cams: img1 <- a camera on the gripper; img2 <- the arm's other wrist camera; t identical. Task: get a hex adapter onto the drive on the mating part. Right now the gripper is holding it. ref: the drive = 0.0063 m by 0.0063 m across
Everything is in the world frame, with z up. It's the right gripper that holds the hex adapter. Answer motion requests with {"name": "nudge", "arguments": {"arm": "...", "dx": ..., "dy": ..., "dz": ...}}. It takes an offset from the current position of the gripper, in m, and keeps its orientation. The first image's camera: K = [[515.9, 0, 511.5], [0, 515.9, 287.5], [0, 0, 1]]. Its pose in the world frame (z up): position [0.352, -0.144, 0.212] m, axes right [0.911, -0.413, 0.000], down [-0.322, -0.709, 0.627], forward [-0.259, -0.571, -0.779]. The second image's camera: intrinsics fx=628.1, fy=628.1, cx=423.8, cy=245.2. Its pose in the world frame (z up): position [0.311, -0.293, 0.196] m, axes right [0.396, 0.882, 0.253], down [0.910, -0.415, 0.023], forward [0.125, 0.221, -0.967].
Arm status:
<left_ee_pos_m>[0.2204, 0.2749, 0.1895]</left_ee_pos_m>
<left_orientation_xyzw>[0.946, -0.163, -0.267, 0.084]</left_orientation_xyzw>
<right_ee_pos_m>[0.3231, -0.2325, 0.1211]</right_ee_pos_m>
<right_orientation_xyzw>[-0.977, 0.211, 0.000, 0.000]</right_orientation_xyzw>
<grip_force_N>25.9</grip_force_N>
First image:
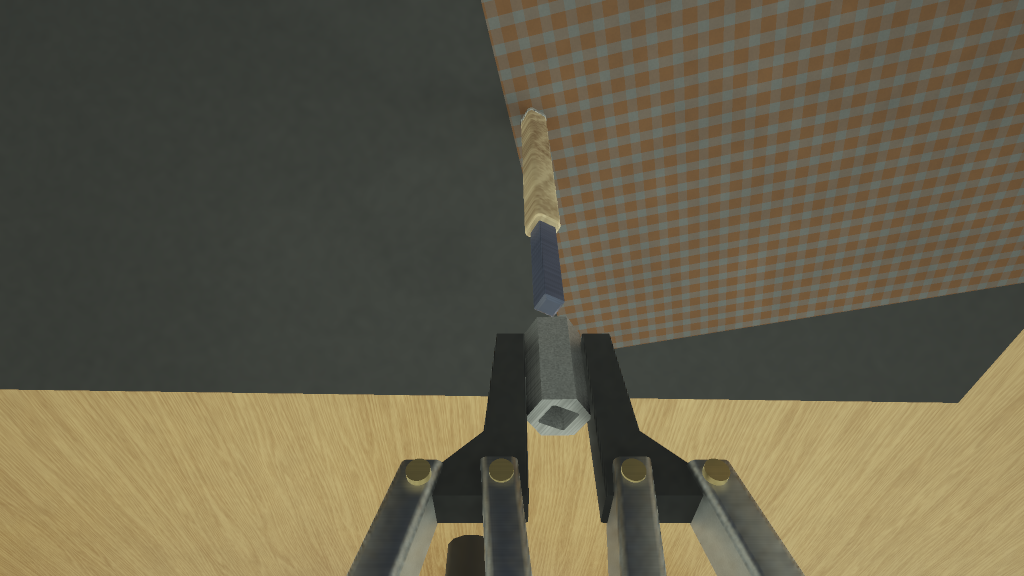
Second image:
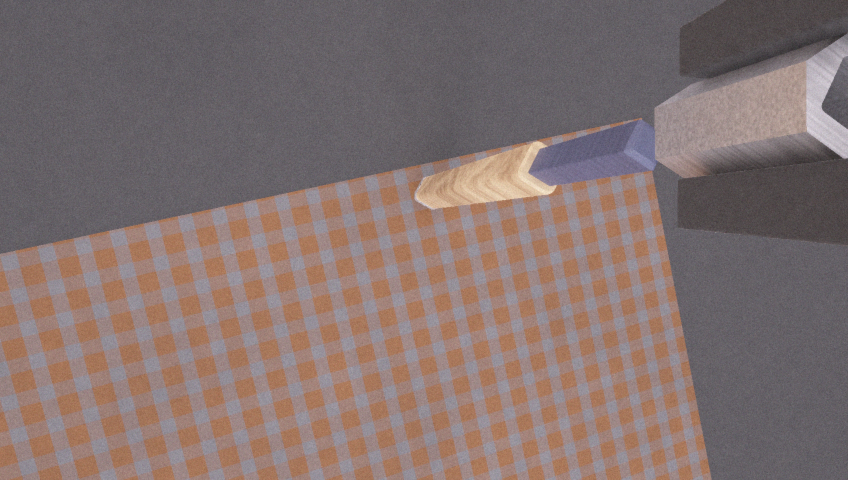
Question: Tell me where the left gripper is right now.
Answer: [0.2204, 0.2749, 0.1895]
